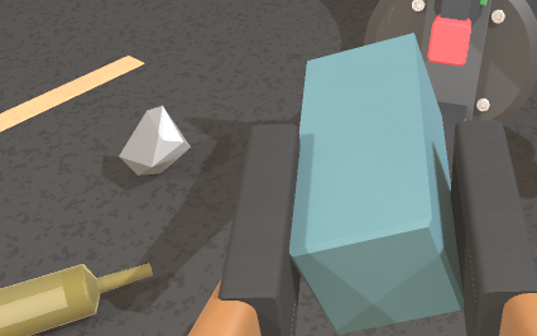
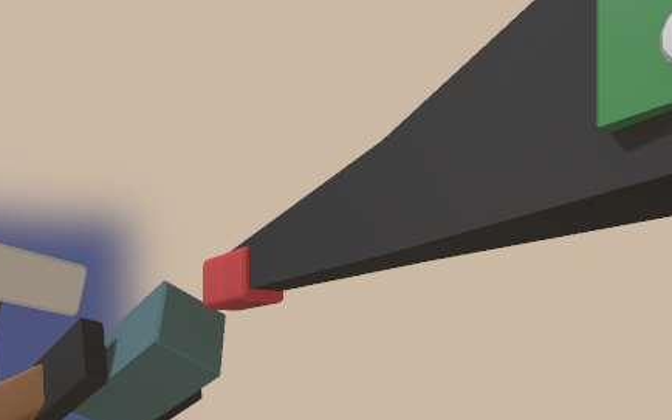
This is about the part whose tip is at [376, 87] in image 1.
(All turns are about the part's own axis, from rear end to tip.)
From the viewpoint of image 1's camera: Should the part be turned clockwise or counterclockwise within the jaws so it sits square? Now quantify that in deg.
clockwise, 16 degrees
